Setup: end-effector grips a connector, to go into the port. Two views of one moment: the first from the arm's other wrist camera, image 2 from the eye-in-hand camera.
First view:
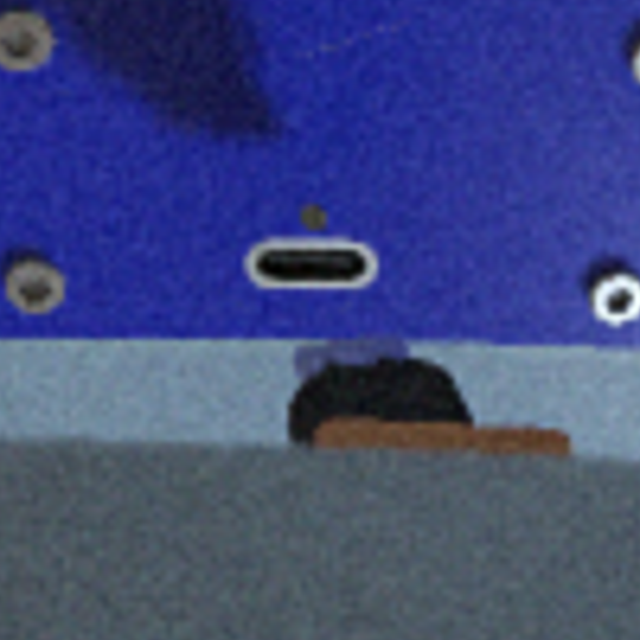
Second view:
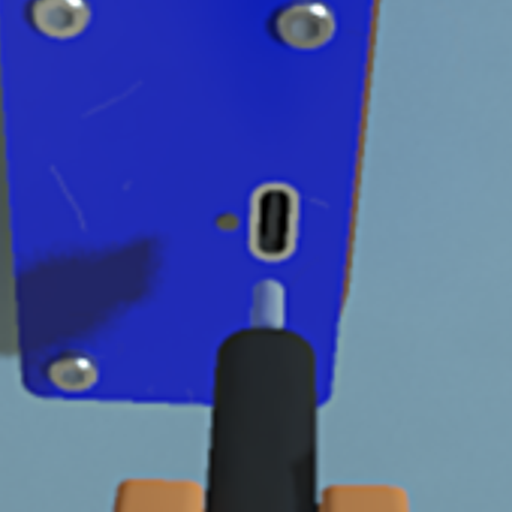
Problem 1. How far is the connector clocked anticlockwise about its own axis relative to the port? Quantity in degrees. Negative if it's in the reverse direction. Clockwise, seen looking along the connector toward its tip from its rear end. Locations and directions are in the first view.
2
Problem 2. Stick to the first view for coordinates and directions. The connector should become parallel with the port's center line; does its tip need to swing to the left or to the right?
Right
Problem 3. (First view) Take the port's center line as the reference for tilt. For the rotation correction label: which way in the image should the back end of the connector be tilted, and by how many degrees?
Left, 9°
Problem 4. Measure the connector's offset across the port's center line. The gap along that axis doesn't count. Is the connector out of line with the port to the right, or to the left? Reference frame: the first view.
right
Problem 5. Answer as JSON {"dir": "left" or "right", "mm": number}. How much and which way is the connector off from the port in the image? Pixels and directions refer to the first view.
{"dir": "right", "mm": 2.3}
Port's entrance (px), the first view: [311, 264]
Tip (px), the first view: [349, 351]
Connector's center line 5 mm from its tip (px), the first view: [364, 391]
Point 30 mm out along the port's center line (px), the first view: [326, 517]
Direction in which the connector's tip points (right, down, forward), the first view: [-0.26, -0.66, 0.70]
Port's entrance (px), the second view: [273, 222]
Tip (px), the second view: [267, 317]
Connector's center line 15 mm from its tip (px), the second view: [263, 459]
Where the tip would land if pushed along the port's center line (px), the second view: [269, 204]
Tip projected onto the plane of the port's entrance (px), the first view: [341, 259]
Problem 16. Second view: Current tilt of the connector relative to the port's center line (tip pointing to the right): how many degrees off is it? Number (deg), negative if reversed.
0
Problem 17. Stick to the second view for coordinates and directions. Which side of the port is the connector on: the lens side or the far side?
the lens side
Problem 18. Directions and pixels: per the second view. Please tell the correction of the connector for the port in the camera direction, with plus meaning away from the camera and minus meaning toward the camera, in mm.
+2.3 mm
